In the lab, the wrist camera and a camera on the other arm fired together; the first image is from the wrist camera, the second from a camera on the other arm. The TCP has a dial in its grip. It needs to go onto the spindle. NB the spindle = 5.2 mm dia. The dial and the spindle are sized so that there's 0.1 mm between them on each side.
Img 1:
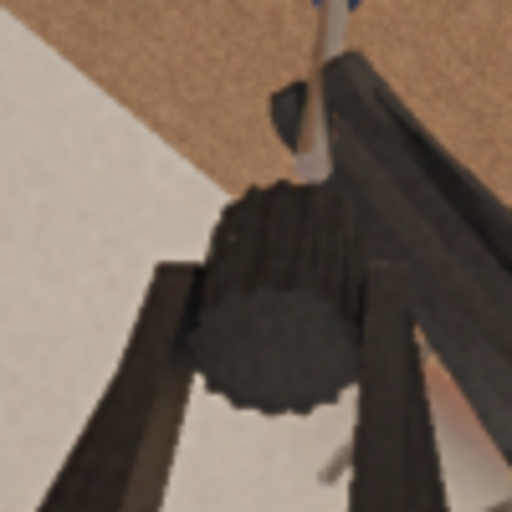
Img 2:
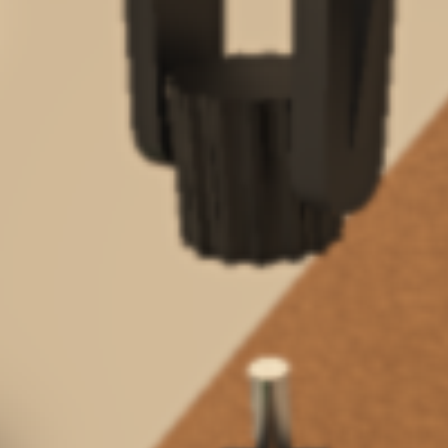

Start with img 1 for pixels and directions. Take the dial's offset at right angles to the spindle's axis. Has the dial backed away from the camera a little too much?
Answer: No
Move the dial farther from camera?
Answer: Yes
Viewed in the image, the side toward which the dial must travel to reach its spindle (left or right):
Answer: Right
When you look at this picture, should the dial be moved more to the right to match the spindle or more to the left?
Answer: right
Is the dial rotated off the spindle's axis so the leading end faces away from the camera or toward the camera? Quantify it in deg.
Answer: 0°
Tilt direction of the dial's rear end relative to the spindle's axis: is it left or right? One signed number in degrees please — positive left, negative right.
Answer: 0
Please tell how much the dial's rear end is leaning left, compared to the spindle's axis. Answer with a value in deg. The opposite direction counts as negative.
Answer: 0
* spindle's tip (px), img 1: (312, 168)
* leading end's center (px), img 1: (292, 244)
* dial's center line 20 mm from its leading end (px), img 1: (276, 351)
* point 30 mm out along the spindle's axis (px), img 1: (293, 311)
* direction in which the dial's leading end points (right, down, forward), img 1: [-0.01, -0.54, 0.84]
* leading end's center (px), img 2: (262, 232)
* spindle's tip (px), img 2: (268, 368)
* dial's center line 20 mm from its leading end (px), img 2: (253, 78)
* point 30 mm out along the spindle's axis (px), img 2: (255, 155)
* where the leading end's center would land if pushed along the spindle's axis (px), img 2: (270, 360)
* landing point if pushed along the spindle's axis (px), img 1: (304, 158)
